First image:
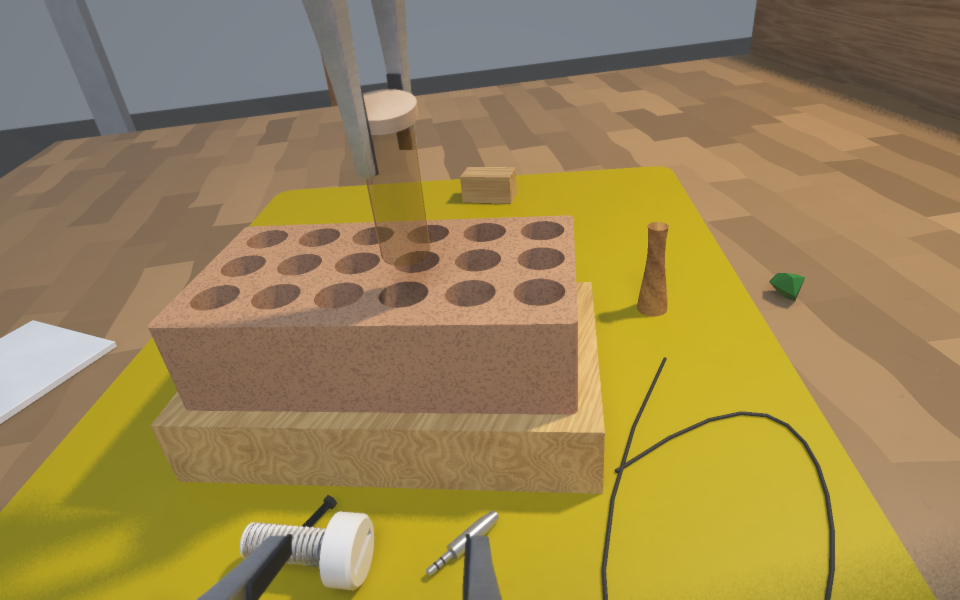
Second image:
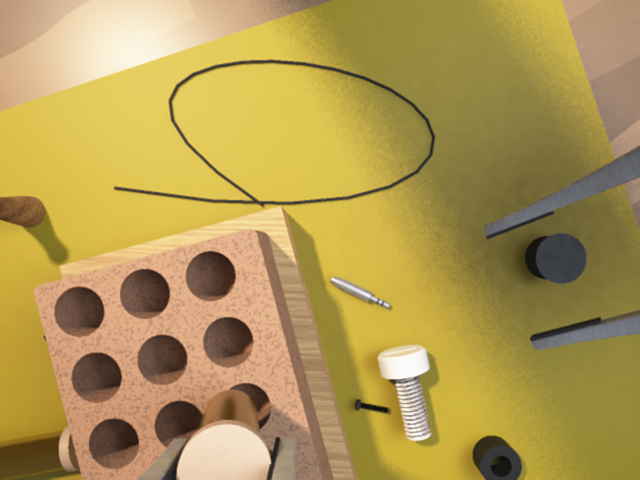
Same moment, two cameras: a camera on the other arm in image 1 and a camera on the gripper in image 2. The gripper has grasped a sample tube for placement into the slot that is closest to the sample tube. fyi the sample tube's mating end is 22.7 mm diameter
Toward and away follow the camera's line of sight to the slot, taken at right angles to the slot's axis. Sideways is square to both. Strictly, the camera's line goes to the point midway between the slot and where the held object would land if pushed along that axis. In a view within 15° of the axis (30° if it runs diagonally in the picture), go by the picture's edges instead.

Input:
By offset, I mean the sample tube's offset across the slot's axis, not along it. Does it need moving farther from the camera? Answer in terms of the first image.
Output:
No.

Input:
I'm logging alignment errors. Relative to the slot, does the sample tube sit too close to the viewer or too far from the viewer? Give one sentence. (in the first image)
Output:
It sits too far from the viewer.

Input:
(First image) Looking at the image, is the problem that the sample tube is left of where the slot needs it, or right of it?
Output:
It's right of it.

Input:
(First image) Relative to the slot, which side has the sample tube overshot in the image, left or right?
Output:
Right

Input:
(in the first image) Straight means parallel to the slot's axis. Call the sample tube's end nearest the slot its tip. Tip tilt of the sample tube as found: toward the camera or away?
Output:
As found, the tip is tilted 10.4° away from the camera.

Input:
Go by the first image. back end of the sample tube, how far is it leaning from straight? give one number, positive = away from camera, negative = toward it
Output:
-10.4°
